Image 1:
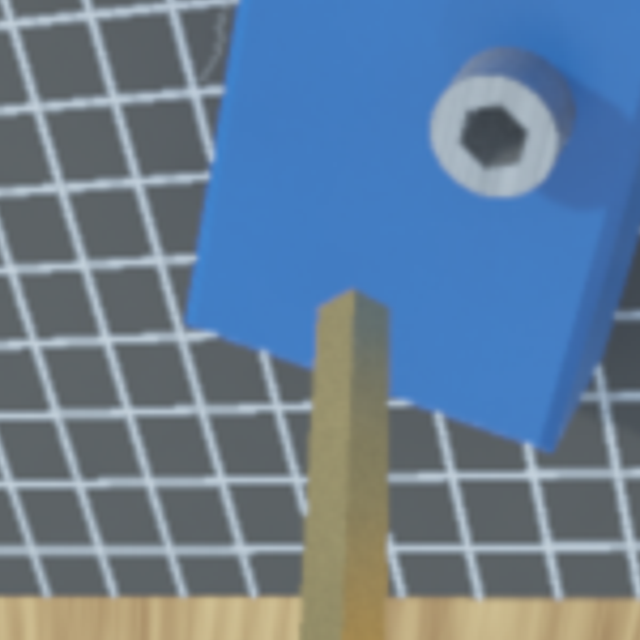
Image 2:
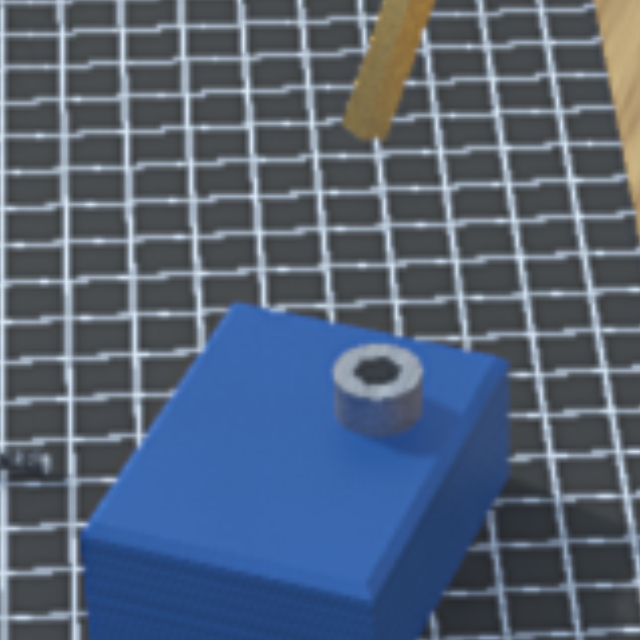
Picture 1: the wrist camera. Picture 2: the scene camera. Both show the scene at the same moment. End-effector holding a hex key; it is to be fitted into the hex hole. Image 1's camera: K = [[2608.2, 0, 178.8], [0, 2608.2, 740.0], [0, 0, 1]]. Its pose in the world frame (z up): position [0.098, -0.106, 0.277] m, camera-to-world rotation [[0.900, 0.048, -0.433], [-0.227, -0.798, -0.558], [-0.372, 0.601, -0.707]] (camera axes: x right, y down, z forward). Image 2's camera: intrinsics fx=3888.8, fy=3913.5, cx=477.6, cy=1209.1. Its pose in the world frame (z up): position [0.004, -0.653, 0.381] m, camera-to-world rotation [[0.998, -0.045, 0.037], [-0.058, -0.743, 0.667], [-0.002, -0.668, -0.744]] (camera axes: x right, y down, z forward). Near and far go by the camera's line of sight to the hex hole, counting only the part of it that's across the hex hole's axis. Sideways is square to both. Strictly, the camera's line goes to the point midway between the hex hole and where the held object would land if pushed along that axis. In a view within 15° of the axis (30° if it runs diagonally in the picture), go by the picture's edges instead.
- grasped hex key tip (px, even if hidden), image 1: (353,323)
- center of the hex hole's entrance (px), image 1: (493,137)
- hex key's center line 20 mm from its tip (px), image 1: (349,445)
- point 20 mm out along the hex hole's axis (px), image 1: (429,234)
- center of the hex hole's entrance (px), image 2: (377,371)
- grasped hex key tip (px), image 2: (364,127)
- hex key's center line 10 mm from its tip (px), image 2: (387,63)
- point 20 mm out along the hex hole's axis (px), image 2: (374,247)
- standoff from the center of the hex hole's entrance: 37.9 mm
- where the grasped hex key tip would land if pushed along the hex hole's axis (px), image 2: (371,367)
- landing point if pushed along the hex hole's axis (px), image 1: (483,128)
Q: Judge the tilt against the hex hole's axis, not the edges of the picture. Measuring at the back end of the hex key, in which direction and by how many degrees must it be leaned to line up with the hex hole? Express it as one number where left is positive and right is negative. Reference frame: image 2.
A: +18.1°
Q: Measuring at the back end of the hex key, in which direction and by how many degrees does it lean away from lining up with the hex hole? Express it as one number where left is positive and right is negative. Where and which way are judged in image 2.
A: -18.1°
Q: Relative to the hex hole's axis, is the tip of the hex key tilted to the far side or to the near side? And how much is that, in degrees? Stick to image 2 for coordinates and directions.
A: 1.2° to the far side
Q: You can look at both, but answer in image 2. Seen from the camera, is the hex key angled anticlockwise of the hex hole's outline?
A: Yes
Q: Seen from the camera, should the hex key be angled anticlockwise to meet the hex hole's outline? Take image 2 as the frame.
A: No
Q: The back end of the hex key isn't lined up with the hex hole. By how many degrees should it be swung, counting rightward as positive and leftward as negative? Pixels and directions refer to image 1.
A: -14.7°
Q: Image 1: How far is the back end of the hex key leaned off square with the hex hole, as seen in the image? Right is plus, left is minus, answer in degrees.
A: 14.7°
